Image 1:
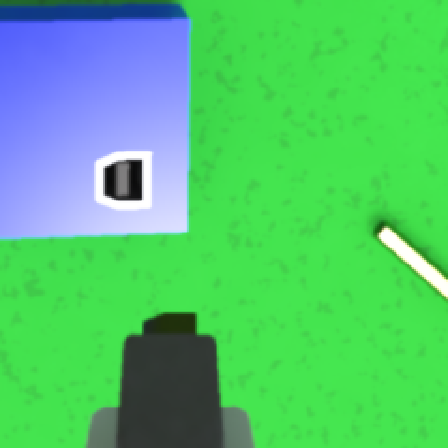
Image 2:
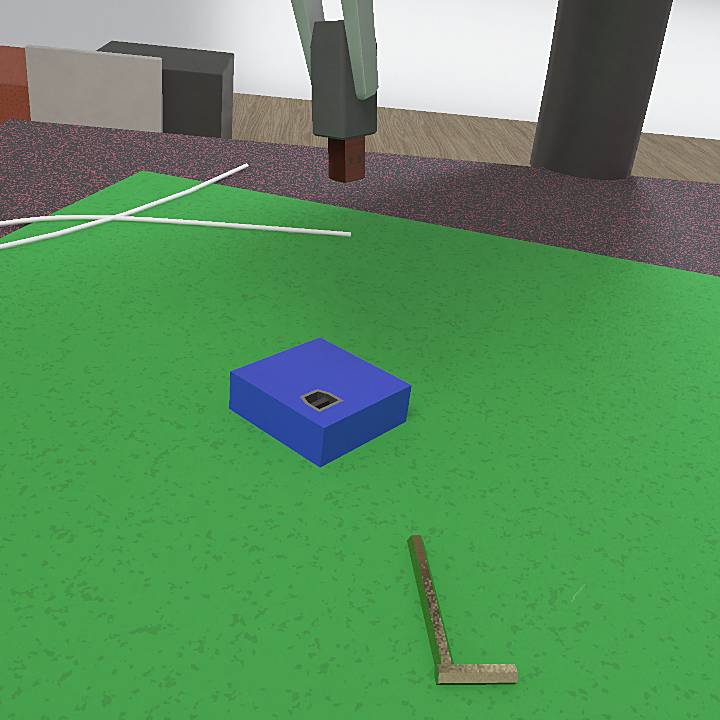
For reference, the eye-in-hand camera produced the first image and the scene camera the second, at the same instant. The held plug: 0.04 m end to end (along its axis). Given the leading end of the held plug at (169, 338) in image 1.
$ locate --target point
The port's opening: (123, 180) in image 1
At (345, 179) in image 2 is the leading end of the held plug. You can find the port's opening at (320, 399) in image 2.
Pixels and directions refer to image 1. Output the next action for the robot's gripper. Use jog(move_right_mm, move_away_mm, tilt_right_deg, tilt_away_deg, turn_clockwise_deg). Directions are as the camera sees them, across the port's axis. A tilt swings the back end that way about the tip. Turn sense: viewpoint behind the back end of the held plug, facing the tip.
jog(-0.6, 1.4, 7, 0, 1)
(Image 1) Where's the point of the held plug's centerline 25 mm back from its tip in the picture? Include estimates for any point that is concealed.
(170, 437)
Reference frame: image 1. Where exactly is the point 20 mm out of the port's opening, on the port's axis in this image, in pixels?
(133, 218)
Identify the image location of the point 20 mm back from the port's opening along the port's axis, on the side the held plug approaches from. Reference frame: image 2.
(325, 343)
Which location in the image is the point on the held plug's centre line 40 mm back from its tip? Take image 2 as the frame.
(343, 21)
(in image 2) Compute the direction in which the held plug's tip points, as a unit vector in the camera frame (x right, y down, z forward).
[0.00, 0.91, 0.42]
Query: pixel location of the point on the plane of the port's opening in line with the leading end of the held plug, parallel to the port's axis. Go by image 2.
(323, 398)
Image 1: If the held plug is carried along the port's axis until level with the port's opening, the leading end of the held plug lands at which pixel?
(124, 172)
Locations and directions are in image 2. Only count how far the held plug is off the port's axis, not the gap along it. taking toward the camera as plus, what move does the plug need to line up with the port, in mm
+0.9 mm
